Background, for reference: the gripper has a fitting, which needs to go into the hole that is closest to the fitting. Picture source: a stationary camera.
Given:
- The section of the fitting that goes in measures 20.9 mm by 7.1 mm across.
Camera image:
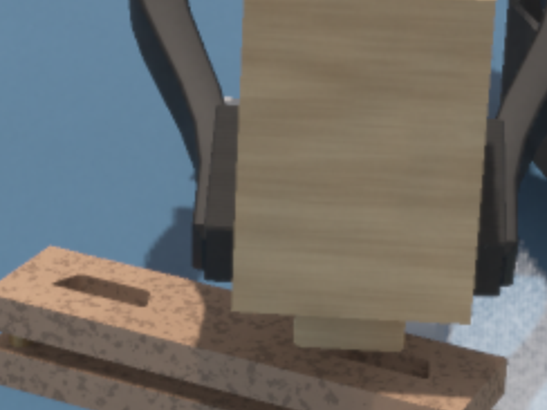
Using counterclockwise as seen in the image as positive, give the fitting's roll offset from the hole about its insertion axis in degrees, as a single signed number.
23
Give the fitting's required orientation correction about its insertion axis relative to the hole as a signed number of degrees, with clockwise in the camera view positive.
23°
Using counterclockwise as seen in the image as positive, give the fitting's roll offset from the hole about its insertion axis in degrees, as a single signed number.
23
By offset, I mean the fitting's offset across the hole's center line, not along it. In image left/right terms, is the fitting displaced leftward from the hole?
Yes
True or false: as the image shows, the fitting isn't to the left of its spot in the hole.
False
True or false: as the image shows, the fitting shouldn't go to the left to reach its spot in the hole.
True
